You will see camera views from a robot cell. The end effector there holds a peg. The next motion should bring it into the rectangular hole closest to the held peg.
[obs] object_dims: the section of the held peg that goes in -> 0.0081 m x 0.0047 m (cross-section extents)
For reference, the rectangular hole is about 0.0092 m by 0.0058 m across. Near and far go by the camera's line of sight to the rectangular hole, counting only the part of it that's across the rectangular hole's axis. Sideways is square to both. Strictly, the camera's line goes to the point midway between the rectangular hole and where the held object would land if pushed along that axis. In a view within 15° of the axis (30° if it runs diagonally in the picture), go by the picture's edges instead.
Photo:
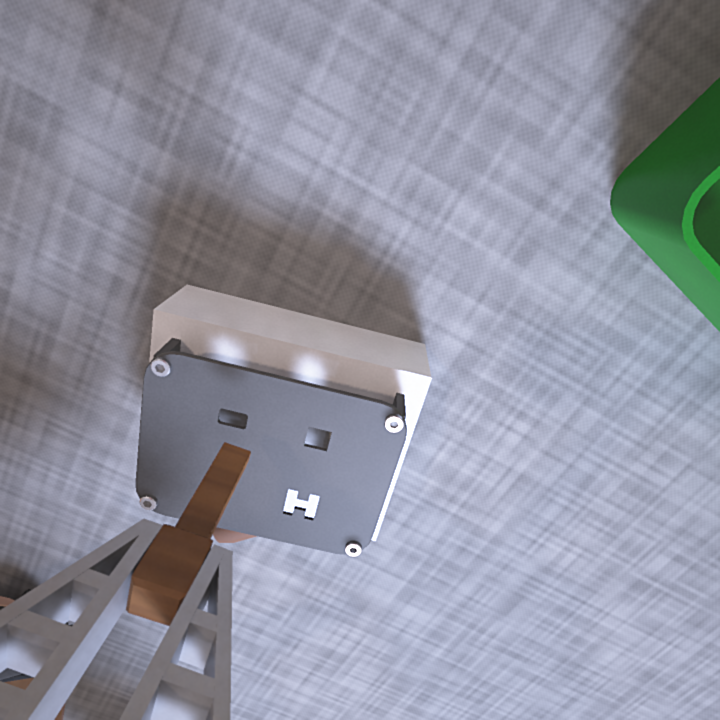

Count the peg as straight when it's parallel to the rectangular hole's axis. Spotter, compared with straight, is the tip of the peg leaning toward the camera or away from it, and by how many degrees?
Toward the camera, 5°
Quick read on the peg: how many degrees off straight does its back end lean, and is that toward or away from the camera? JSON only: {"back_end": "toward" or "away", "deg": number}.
{"back_end": "away", "deg": 5}
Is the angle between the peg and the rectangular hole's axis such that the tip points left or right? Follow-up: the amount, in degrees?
Right, 2°
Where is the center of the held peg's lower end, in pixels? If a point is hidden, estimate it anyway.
x=236, y=451
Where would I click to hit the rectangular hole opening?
x=232, y=419
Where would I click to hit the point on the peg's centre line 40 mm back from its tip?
x=173, y=568
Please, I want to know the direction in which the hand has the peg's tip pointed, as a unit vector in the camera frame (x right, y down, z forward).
[0.12, -0.46, 0.88]
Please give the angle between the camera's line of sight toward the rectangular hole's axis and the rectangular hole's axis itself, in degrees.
35°
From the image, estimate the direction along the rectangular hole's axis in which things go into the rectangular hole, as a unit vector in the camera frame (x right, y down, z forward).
[0.05, -0.41, 0.91]
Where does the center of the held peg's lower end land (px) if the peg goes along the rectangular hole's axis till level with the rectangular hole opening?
x=251, y=420
